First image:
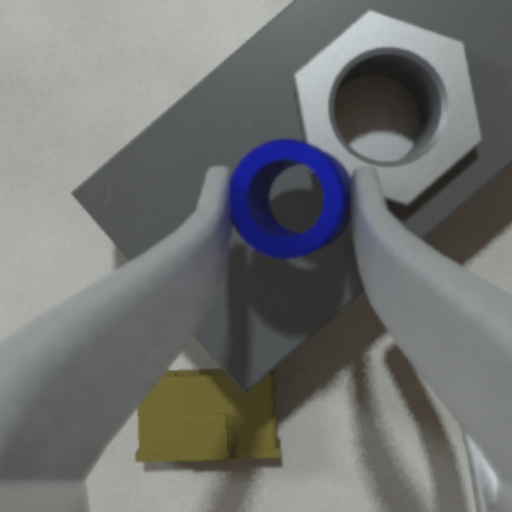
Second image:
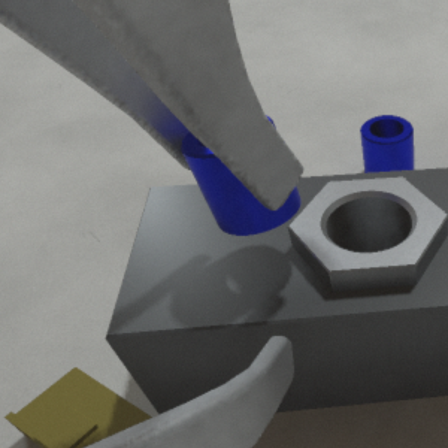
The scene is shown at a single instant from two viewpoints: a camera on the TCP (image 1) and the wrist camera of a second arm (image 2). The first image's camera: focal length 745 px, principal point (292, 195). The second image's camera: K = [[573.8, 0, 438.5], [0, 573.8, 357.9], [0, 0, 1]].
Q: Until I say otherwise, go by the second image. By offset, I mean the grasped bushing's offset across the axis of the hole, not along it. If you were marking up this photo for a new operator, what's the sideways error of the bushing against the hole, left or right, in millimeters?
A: Left, 24.4 mm

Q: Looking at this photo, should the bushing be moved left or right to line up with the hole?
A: It should be moved right.

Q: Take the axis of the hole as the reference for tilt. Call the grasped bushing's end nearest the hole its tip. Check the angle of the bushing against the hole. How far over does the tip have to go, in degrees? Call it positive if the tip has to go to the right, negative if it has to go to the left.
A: -7°

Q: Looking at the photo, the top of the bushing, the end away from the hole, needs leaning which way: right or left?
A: right

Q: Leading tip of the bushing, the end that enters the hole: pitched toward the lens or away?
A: Toward the lens
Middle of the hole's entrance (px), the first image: (388, 106)
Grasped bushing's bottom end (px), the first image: (303, 198)
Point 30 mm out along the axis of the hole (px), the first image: (413, 82)
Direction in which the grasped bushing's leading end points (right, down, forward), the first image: [0.17, 0.01, 0.98]
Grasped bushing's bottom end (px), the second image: (259, 210)
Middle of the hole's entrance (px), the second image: (369, 220)
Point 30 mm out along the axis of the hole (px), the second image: (355, 101)
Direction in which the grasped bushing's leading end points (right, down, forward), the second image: [0.14, 0.68, 0.72]
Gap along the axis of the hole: 7.1 mm
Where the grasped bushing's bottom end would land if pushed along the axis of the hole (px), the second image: (266, 234)
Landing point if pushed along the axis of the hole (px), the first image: (302, 199)

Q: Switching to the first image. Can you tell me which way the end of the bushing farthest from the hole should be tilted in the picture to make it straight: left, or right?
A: Right

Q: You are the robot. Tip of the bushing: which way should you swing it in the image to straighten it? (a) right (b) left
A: b
